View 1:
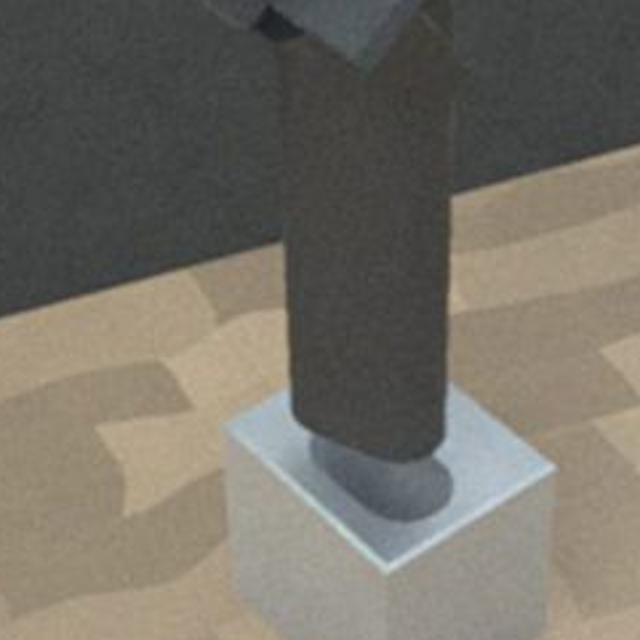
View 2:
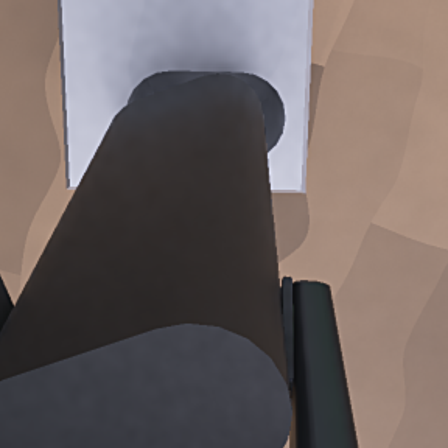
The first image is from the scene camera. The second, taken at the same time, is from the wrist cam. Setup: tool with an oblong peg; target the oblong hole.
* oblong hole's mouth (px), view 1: (380,465)
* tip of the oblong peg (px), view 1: (367,417)
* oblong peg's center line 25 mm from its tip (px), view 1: (367,333)
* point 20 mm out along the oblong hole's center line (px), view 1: (380,400)
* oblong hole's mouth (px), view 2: (205,117)
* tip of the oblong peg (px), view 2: (185,130)
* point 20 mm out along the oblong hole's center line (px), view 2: (202,138)
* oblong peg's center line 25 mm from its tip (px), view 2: (178,160)
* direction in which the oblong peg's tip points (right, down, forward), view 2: [-0.02, -0.34, 0.94]
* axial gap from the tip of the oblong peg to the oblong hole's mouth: 11.8 mm
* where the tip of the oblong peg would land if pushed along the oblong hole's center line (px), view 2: (188,118)
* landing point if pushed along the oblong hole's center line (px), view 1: (368,455)

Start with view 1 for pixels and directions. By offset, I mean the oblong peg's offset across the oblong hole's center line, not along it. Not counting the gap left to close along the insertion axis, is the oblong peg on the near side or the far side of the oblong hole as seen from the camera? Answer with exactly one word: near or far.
far

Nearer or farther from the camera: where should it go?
nearer

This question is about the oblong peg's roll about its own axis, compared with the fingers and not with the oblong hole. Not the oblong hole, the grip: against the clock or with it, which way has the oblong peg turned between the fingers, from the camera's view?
against

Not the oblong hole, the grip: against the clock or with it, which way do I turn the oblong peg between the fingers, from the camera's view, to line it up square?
with

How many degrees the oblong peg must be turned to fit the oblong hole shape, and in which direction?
21° clockwise

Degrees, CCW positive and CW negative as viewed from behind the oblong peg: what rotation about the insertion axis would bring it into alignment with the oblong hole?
-21°
